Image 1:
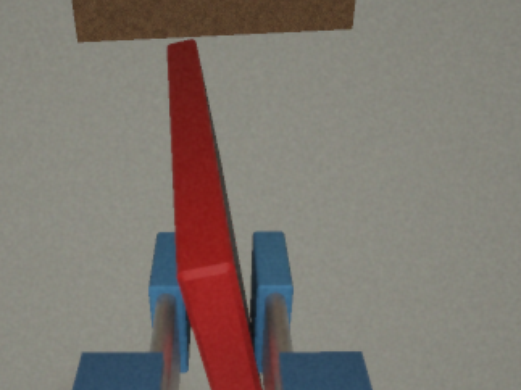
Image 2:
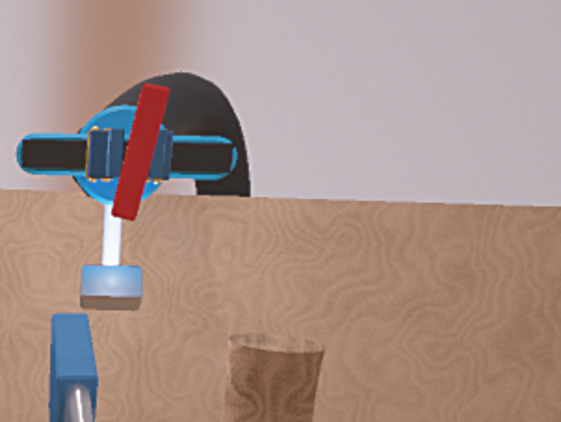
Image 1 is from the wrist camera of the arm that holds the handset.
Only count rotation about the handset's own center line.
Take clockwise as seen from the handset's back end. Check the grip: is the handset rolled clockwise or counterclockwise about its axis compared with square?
counterclockwise
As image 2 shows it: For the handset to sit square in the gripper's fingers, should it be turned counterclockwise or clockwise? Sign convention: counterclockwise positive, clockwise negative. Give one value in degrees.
10
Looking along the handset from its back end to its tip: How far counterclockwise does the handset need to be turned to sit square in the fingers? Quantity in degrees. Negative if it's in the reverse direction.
-10
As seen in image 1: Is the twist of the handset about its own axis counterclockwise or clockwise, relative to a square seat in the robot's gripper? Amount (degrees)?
counterclockwise, 10°
